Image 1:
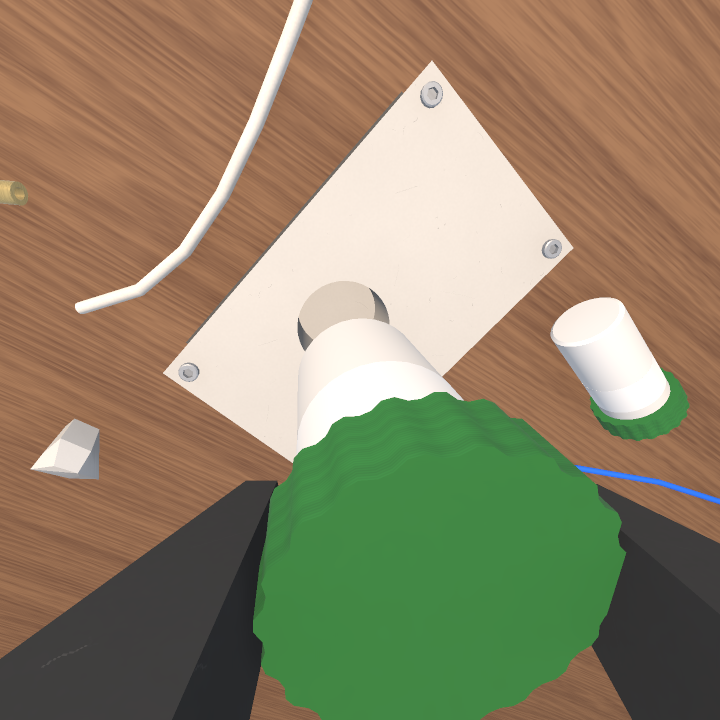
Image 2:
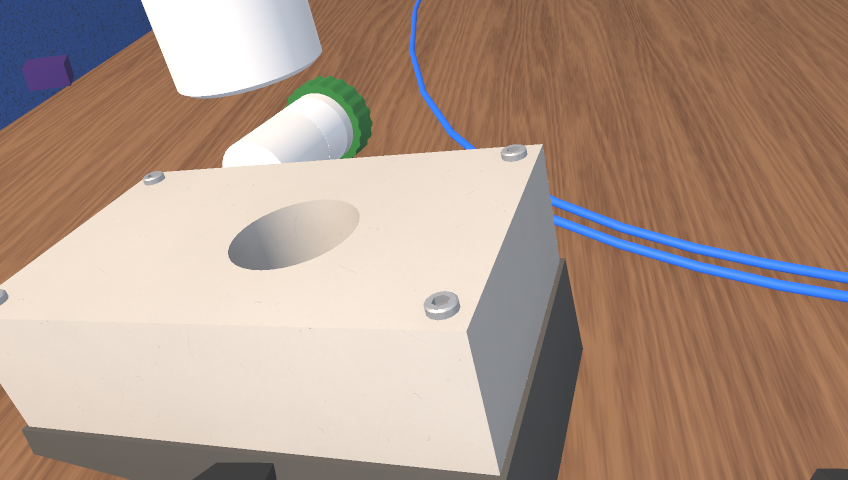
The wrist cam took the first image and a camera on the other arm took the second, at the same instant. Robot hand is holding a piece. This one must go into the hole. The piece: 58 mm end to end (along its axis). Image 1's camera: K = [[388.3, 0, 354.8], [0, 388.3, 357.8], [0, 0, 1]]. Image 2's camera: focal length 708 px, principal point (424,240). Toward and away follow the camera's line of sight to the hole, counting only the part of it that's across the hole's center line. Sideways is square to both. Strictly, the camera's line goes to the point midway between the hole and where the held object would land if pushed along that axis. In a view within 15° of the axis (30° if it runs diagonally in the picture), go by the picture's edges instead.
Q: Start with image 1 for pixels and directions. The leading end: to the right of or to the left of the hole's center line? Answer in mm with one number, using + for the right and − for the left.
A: -1.0
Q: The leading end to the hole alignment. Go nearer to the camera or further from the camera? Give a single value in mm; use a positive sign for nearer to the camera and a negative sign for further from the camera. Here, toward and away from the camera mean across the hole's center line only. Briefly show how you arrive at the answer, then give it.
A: Image 1: leading end at (359,376), hole at (344,327)
Image 2: leading end at (252,73), hole at (294,232)
Let g be the gap along the axis, d the offset away from image 1's camera, and s the offset to the right in image 1
s ≈ -1.0 mm
In image 1 it looks 11.8 mm out along the axis: 0.28 g + 0.96 d + 0.01 s = 11.8
In image 2 it looks 31.1 mm out along the axis: 0.9 g + 0.2 d + 0.38 s = 31.1
Solving: g = 34.5 mm, d = 2.2 mm
So: 2.2
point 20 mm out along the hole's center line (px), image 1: (352,347)
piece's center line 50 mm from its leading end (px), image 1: (424,548)
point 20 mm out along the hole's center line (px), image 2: (263,146)
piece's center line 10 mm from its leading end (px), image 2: (234,20)
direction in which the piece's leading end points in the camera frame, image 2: [0.21, 0.85, 0.48]
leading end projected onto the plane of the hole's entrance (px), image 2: (305,228)
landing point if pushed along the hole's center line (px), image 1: (343,335)
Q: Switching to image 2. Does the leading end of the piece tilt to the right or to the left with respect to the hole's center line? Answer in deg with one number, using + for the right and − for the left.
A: 0
